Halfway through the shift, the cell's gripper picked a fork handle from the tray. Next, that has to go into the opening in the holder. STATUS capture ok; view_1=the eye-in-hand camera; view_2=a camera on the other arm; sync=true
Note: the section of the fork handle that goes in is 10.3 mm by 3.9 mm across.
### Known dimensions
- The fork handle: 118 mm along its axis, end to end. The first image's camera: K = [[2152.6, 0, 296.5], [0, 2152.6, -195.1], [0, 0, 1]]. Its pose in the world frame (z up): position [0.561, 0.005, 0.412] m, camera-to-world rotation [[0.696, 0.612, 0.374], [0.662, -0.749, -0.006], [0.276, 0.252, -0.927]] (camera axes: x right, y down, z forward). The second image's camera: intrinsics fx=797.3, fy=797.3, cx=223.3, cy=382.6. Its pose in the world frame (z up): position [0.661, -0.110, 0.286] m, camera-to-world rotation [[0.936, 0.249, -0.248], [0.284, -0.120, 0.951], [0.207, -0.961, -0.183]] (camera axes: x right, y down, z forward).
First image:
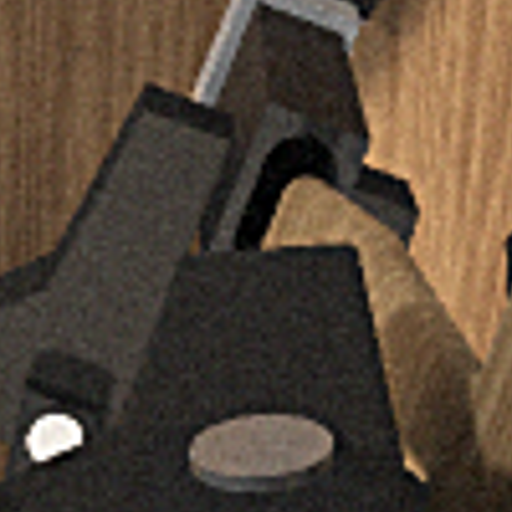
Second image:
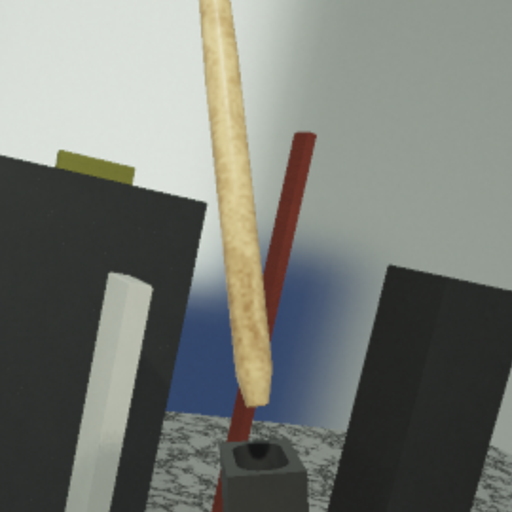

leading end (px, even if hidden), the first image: (286, 237)
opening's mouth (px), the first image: (285, 207)
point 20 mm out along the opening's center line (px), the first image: (297, 298)
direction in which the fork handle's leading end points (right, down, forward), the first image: [-0.10, 0.09, 0.99]
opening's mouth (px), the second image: (259, 455)
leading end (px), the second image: (257, 405)
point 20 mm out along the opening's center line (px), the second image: (251, 285)
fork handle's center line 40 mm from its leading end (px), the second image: (221, 71)
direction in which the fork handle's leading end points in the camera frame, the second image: [0.10, 0.99, -0.06]
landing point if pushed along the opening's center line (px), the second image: (259, 456)
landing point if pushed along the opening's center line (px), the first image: (283, 211)
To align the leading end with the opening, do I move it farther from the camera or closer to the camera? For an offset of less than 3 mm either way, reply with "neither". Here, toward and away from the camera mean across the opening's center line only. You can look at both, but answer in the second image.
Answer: neither
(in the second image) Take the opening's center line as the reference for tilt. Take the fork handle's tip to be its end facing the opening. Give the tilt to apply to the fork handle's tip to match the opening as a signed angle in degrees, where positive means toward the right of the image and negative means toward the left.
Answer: -3°
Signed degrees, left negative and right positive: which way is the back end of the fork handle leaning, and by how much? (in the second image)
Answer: -3°
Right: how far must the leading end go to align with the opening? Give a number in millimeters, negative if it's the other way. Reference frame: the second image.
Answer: 0.0
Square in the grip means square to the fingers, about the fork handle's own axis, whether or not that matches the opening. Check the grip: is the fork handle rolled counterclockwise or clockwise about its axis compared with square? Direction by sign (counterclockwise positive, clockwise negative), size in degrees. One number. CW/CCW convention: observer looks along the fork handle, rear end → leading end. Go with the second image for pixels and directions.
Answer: -27
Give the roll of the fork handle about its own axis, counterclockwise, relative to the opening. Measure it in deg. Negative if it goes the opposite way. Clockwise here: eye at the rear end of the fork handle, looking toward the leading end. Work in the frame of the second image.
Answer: -2
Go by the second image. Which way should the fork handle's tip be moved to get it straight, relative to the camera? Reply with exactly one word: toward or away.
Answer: away
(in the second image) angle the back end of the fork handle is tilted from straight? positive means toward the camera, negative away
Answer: -13°
